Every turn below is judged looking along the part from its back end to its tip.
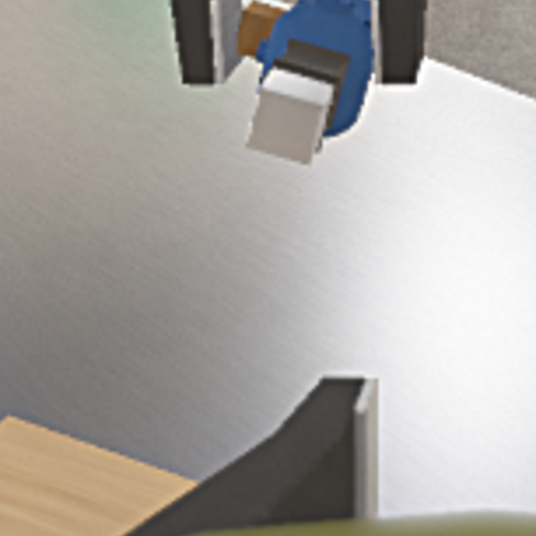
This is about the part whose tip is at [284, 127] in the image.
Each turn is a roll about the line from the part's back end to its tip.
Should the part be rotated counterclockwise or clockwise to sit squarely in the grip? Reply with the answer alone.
clockwise
